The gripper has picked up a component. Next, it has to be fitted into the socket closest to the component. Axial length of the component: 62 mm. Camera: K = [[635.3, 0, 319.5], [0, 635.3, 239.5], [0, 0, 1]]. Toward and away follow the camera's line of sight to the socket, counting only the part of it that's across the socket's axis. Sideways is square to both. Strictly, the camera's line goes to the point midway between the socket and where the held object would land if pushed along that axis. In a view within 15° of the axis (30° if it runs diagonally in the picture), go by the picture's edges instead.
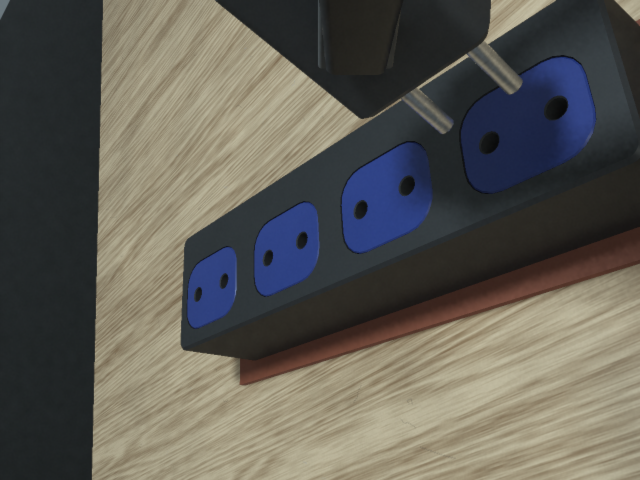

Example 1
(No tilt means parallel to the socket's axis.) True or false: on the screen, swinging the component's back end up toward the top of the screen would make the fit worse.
True
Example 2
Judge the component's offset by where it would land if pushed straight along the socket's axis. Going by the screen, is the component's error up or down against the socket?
The error is down on the screen.
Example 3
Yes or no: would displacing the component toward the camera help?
No
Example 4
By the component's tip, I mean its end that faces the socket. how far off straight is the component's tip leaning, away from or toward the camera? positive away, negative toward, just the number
-15.1°
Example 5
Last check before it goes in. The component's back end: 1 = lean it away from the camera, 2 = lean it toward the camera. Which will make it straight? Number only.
2
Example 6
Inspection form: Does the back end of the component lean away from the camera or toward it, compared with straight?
The back end leans 15.1° away from the camera.
